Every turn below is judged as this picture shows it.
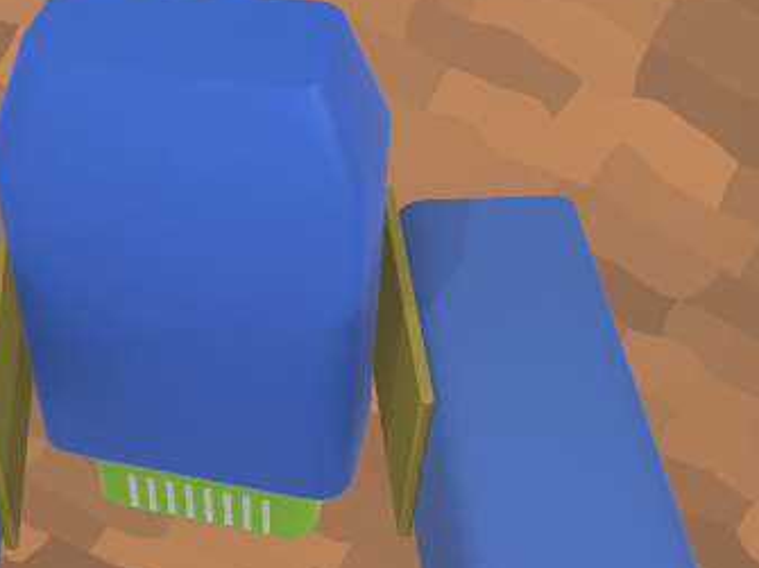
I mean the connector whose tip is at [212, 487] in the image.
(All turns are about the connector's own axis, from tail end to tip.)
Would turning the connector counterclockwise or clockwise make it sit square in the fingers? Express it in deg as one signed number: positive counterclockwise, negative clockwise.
17
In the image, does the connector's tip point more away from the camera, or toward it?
away
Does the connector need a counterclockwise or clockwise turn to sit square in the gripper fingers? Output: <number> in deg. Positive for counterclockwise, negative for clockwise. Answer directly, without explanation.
17
